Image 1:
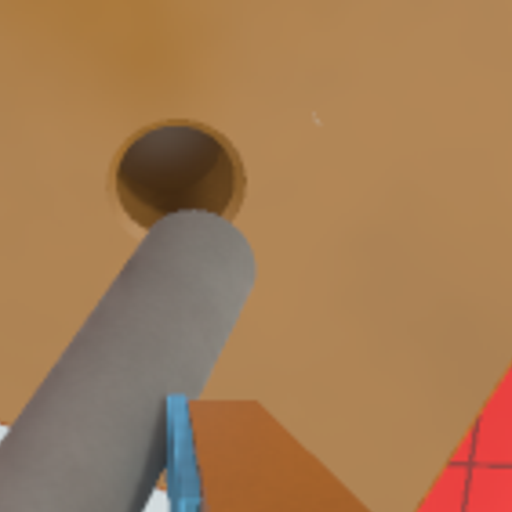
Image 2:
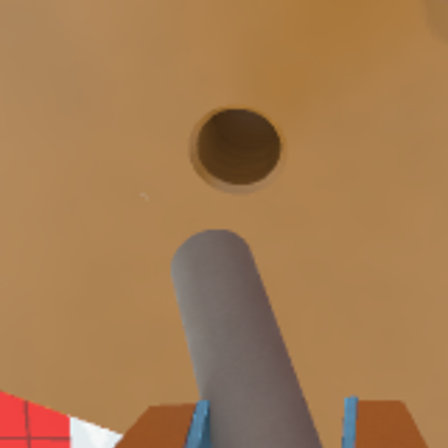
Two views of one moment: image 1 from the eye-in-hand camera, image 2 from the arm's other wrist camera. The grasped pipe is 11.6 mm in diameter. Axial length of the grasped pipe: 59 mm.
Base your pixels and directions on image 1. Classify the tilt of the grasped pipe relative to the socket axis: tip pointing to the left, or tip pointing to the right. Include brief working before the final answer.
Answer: Tip at [196, 265]
30 mm back along its center line: [116, 401]
If it were straight, that would be at [226, 414]
The difference has a component of 105.5 px to the left
At about 12.51 px/mm, that's 105.5 / 12.51 = 8.4 mm
Its back end leans asin(8.4 / 30) = 16° that way, so its tip points to the right
Answer: right

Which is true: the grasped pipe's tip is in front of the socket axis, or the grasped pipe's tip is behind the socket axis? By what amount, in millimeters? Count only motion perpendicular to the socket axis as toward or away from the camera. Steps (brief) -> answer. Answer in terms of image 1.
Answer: Image 1: tip at [196, 265], socket at [176, 185]
Image 2: tip at [212, 265], socket at [237, 150]
Let g be the gap along the axis, d the offset away from image 1's camera, and s the offset to the right in image 1
s ≈ 0.6 mm
In image 1 it looks 8.1 mm out along the axis: 0.36 g + 0.93 d = 8.1
In image 2 it looks 16.6 mm out along the axis: 0.44 g - 0.78 d + 0.44 s = 16.6
Solving: g = 31.2 mm, d = -3.4 mm
Answer: in front, 3.4 mm

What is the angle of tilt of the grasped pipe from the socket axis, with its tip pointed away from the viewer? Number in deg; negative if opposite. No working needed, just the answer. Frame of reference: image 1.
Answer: +4
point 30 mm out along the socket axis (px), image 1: [195, 290]
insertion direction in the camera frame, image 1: [0.00, -0.36, 0.93]
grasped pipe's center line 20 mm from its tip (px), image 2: [235, 344]
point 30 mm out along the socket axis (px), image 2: [211, 240]
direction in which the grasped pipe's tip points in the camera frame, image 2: [-0.31, -0.32, 0.90]
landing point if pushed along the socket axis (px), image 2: [239, 168]
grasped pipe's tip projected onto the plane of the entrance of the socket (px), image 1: [176, 158]
